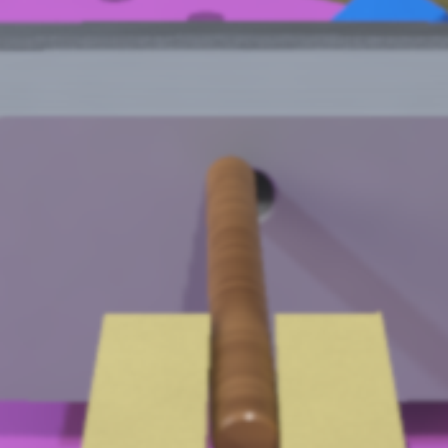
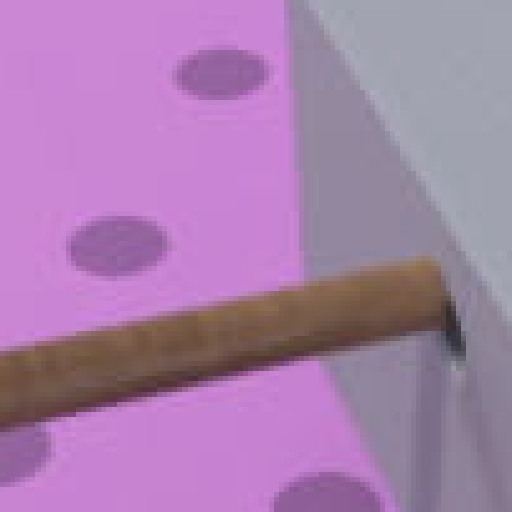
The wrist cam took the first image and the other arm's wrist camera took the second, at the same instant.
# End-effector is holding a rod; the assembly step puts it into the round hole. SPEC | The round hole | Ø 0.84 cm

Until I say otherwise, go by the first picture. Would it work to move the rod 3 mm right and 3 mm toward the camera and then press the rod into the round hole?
No. That move goes the wrong way. Swing the rod's tail end 2° away from the camera, pivoting on its tip. Shift the rod 3 mm right and 3 mm away from the camera. Then slide it straight in.

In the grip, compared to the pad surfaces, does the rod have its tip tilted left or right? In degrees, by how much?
Left, 2°

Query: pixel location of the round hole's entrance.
[247, 196]

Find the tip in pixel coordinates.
[230, 177]

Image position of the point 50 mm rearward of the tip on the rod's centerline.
[241, 362]

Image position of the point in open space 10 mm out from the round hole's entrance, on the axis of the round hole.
[247, 229]

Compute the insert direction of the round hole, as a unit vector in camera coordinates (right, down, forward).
[-0.02, -0.44, 0.90]

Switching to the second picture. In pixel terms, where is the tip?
[435, 291]

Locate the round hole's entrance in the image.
[449, 334]

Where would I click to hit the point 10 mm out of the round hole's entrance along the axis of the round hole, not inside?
[348, 359]

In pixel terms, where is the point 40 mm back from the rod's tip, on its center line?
[15, 388]

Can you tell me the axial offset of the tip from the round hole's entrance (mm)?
0 mm

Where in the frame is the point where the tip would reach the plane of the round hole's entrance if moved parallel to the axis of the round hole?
[438, 290]

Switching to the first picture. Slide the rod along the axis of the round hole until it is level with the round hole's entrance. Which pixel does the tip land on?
[230, 176]
